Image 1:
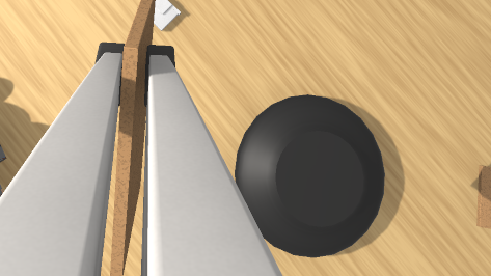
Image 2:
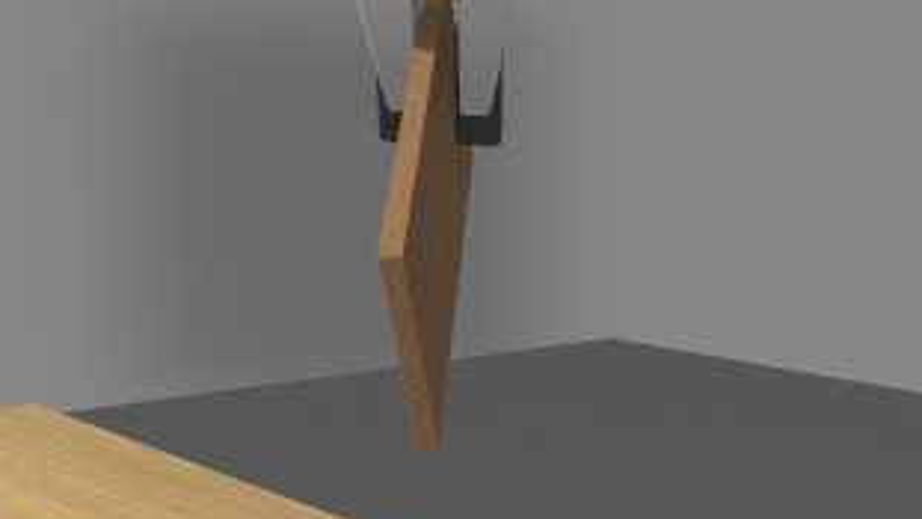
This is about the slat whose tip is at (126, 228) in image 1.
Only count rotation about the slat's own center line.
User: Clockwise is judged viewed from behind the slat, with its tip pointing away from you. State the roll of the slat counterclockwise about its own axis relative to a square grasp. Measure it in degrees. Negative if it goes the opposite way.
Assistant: -6

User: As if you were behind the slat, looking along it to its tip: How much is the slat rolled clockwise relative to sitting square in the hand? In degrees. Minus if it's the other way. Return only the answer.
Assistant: 6

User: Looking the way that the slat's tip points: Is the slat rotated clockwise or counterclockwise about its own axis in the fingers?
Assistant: Clockwise
